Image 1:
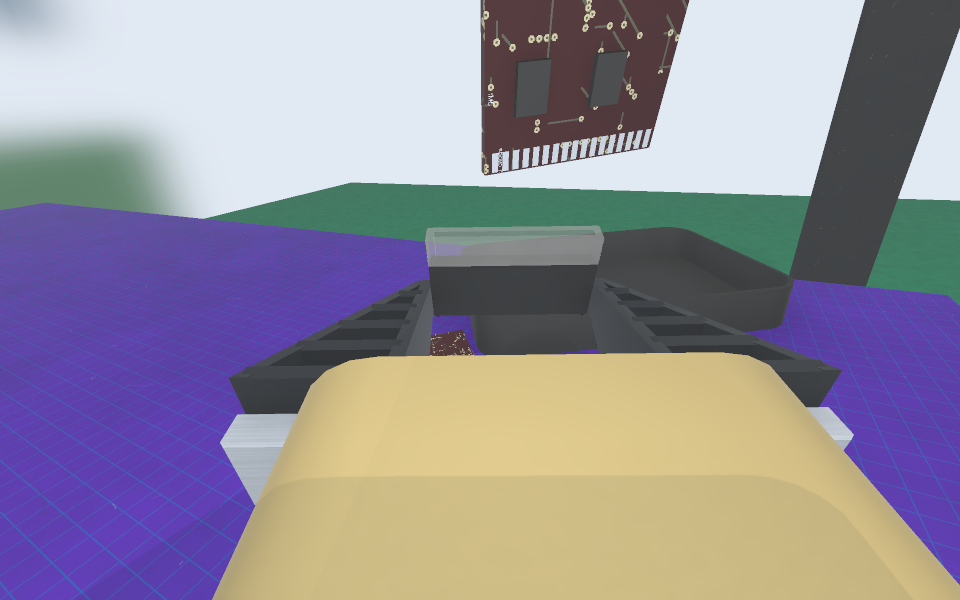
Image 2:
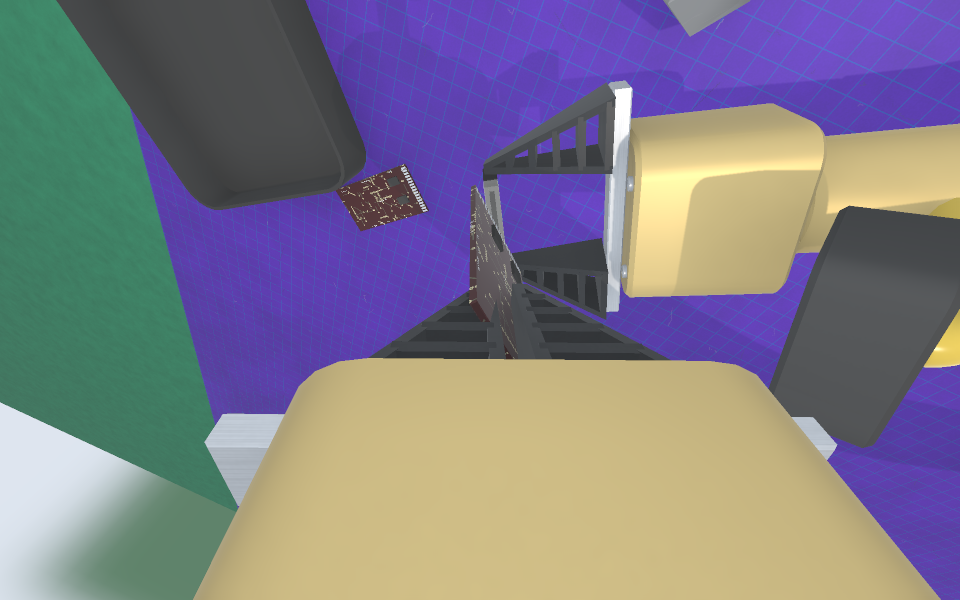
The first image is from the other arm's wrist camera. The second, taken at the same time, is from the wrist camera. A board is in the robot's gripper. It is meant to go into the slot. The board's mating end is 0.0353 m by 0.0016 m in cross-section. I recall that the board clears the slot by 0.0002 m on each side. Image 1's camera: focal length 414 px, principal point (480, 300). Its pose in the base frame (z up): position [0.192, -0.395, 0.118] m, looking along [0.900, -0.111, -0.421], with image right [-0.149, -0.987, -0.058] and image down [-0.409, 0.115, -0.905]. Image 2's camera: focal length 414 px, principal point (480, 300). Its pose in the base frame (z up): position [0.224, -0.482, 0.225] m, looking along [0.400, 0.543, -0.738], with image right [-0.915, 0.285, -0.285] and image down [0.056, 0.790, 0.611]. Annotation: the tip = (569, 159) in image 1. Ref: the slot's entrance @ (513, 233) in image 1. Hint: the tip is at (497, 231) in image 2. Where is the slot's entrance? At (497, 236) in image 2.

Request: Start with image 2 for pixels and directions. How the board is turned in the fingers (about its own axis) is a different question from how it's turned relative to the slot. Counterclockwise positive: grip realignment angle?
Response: -28°
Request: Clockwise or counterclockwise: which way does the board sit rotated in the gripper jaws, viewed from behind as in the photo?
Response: Counterclockwise
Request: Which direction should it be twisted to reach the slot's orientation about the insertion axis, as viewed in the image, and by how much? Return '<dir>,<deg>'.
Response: clockwise,19
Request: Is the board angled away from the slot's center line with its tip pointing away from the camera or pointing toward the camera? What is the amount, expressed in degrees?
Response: 0 deg
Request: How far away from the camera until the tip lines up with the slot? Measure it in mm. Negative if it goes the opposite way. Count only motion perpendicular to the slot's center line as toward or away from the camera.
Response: 10
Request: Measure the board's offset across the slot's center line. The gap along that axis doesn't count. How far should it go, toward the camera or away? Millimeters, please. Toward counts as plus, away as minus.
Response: -10 mm
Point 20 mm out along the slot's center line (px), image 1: (518, 144)
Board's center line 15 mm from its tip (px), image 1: (581, 74)
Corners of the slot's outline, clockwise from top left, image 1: (434, 231), (593, 229), (595, 234), (433, 236)
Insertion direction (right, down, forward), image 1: [0.01, 0.73, 0.68]
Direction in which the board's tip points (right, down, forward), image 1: [0.01, 0.73, 0.68]
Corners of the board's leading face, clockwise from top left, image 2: (470, 186), (475, 184), (520, 271), (516, 273)
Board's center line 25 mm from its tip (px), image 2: (501, 269)
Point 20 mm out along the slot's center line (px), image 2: (500, 261)
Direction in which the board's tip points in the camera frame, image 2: [-0.01, -0.56, 0.83]
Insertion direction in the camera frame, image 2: [-0.01, -0.56, 0.83]
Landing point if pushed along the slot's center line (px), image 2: (495, 212)
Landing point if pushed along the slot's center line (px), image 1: (558, 233)
